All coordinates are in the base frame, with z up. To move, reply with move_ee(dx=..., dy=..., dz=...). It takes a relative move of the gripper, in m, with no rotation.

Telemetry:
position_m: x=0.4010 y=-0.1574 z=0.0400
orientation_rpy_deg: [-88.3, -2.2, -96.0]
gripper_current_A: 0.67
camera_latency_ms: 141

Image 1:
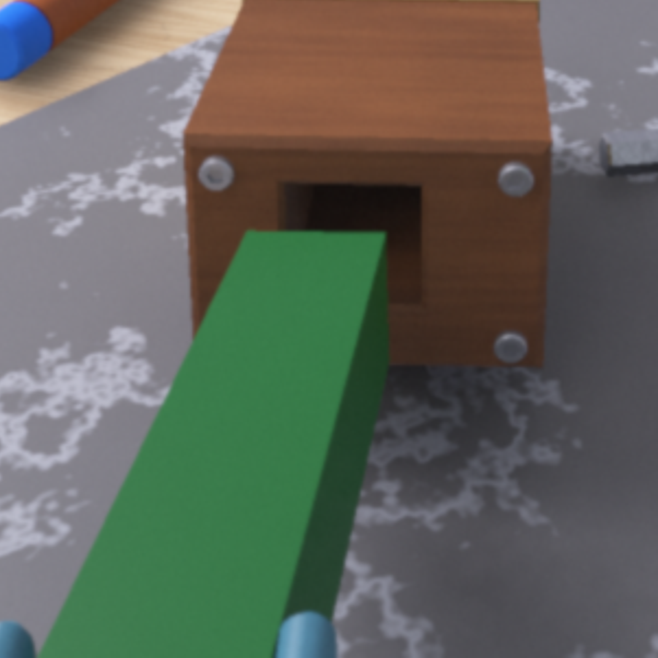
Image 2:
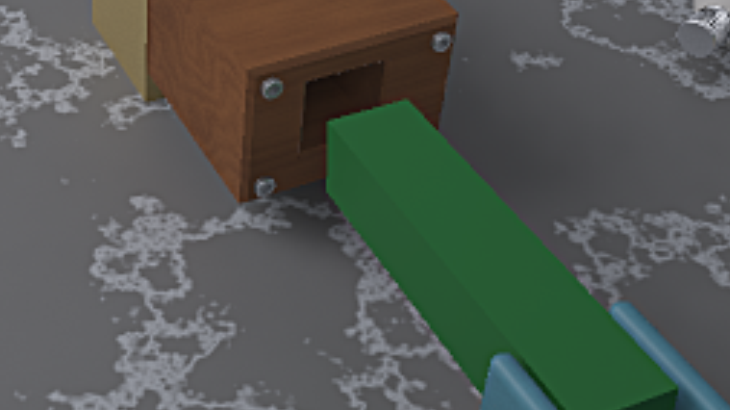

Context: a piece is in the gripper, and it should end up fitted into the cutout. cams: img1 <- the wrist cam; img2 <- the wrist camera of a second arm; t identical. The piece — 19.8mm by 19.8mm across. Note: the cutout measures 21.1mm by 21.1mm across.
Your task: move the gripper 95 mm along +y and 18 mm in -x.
move_ee(dx=-0.0180, dy=0.0950, dz=0.0000)
